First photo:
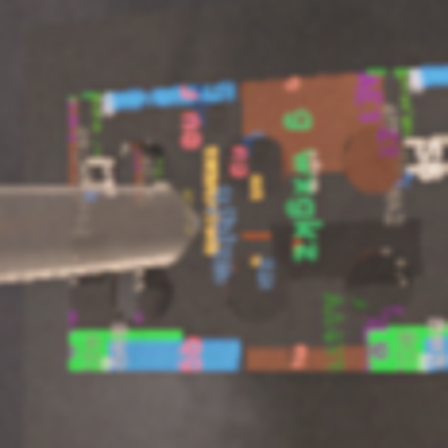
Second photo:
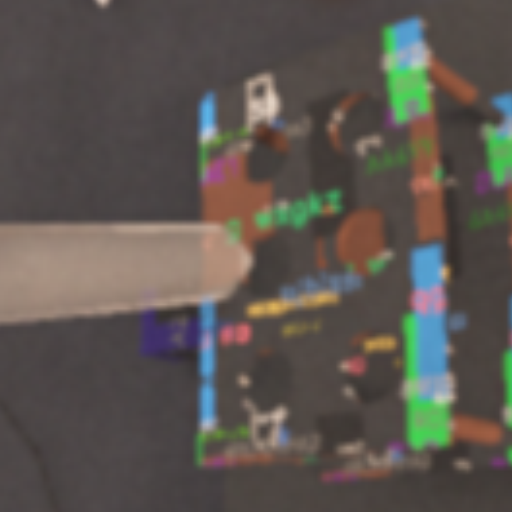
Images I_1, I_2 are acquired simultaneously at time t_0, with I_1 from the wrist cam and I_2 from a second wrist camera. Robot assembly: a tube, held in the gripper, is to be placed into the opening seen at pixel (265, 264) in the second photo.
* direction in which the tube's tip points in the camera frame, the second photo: [0.68, 0.00, 0.74]
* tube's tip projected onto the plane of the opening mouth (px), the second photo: [319, 286]
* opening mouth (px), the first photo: [255, 165]
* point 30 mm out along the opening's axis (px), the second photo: [178, 233]
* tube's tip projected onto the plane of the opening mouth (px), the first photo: [223, 233]
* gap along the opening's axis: 26.3 mm
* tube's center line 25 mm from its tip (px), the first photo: [122, 227]
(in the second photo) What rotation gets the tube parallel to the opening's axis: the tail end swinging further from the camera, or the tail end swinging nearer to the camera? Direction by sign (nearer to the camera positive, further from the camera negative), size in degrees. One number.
-12
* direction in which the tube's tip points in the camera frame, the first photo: [0.68, 0.00, 0.74]
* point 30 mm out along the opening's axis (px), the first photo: [224, 144]
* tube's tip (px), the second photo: [244, 260]
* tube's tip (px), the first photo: [192, 222]
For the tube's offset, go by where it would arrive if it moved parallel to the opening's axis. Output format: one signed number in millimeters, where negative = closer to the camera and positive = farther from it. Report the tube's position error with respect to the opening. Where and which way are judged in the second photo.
-16.5
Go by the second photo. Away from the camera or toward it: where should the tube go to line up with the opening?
Away from it
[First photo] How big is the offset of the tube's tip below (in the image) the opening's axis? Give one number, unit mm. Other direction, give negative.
14.5
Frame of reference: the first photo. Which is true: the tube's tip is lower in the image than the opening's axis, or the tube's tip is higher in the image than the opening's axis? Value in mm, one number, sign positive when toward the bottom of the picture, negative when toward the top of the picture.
14.5
